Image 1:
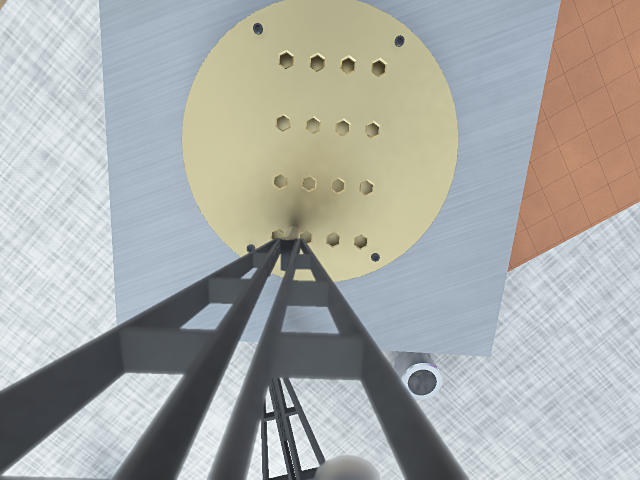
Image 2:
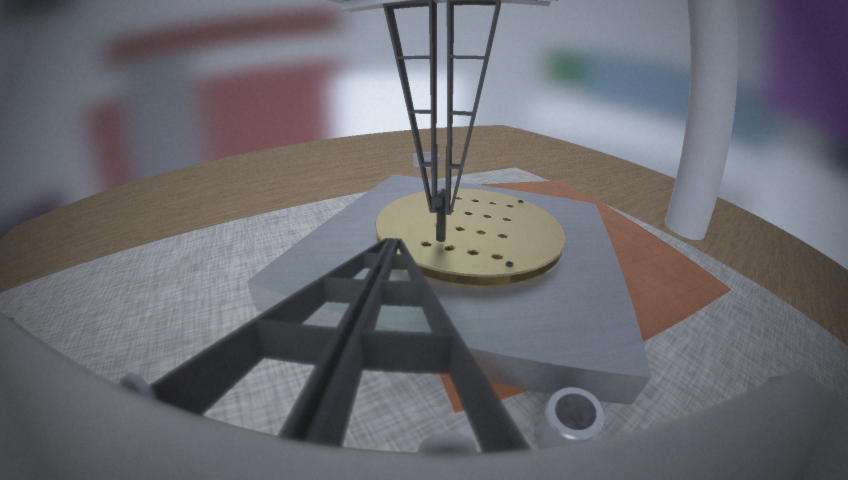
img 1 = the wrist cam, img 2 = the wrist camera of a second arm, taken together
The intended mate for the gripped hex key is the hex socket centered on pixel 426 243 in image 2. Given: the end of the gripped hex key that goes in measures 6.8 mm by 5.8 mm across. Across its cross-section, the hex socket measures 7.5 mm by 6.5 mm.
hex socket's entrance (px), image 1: [277, 236]
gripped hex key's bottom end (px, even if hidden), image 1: [293, 231]
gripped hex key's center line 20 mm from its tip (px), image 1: [289, 239]
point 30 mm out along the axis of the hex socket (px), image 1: [269, 248]
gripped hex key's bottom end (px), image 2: [441, 240]
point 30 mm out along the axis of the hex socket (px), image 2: [427, 200]
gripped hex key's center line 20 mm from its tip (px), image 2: [441, 212]
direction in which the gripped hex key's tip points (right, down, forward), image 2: [0.01, 0.87, 0.50]
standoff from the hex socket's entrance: 2.3 mm
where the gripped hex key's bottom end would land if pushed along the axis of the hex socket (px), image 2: [440, 243]
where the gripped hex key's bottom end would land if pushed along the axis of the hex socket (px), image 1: [293, 230]

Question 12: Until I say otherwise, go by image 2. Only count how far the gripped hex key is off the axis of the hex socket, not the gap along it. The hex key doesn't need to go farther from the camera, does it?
No, it doesn't.

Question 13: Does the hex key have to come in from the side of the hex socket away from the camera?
Yes

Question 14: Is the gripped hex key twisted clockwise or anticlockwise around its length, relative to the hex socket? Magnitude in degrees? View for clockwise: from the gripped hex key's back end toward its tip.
2° anticlockwise

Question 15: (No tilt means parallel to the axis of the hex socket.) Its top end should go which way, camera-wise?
Away from the camera.

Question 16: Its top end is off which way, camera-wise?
Toward the camera.

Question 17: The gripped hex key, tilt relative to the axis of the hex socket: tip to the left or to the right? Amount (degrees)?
1° right

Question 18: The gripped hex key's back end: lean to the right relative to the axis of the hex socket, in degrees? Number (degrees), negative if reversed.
-1
